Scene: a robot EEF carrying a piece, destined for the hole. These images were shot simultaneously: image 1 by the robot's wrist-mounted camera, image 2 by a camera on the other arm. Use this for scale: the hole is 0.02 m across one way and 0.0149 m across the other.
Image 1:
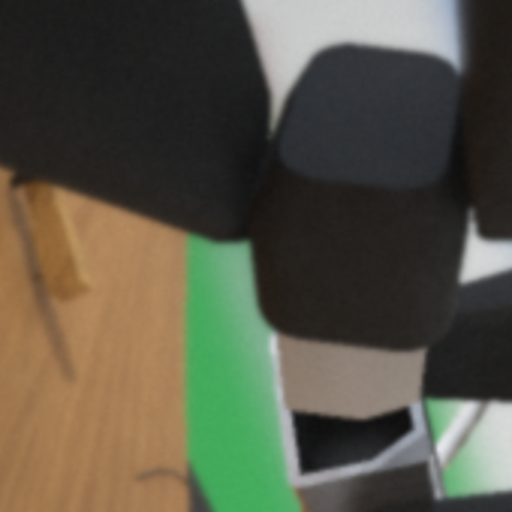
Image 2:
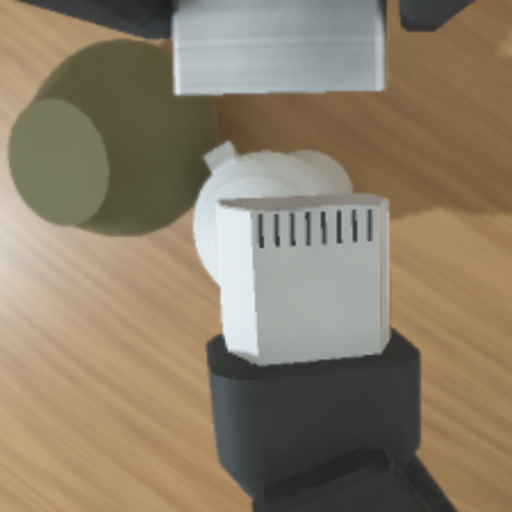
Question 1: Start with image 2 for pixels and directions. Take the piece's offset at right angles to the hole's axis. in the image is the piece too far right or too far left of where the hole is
too far right
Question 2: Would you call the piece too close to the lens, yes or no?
Yes
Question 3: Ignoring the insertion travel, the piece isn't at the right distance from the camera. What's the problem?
It's too close to the camera.
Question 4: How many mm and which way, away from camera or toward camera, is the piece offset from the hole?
3.5 mm toward the camera.
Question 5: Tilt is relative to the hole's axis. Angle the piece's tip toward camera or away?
toward
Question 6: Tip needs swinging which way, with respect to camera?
Toward the camera.
